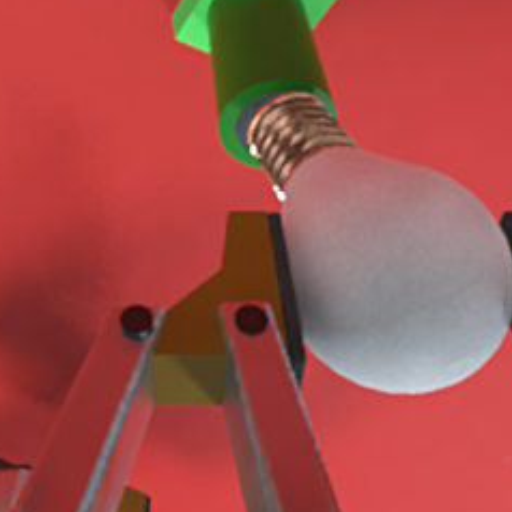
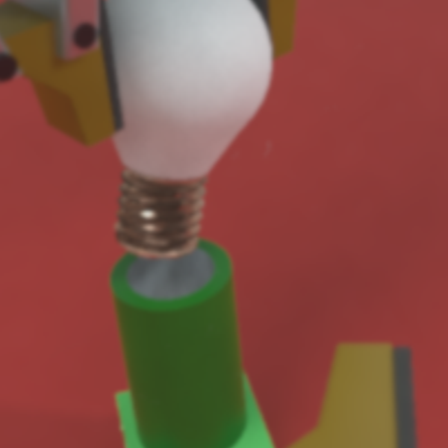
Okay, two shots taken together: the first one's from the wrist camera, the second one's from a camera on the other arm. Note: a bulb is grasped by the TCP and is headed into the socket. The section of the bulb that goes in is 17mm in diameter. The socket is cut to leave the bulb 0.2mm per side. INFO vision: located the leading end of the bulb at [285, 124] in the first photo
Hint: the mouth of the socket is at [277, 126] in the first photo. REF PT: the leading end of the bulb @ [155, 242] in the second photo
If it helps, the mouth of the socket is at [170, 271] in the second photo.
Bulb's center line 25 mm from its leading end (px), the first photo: [349, 214]
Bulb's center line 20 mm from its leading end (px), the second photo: [167, 148]
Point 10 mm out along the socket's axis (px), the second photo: [165, 230]
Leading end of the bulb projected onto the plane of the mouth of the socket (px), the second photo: [158, 261]
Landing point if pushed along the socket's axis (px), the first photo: [281, 109]

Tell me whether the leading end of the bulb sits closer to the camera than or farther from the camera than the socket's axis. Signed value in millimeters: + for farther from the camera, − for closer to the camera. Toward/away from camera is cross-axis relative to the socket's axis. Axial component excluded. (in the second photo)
+4.1

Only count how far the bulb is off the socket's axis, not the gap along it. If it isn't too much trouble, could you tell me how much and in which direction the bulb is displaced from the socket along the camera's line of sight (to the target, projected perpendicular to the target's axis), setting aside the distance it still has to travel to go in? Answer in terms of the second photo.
4.1 mm away from the camera

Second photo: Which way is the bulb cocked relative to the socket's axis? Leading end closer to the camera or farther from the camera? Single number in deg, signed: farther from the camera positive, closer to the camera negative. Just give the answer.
-10

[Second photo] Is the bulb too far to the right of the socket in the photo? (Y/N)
N
